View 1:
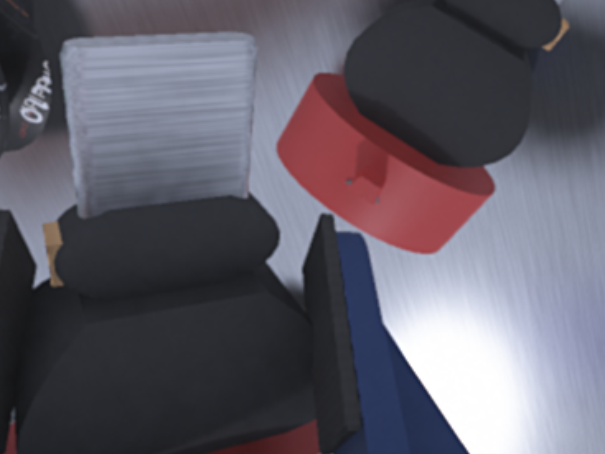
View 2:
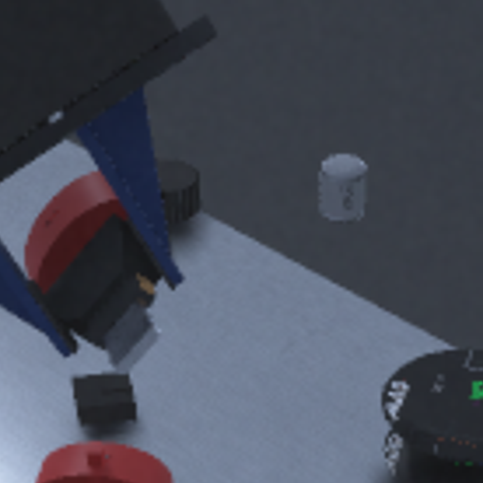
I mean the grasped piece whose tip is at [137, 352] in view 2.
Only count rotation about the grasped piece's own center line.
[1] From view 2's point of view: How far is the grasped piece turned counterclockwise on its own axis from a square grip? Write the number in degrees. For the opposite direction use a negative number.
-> 17

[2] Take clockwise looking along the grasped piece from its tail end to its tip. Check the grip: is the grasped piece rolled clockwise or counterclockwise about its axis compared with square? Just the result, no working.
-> Clockwise

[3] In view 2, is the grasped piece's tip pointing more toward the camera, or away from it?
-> Toward
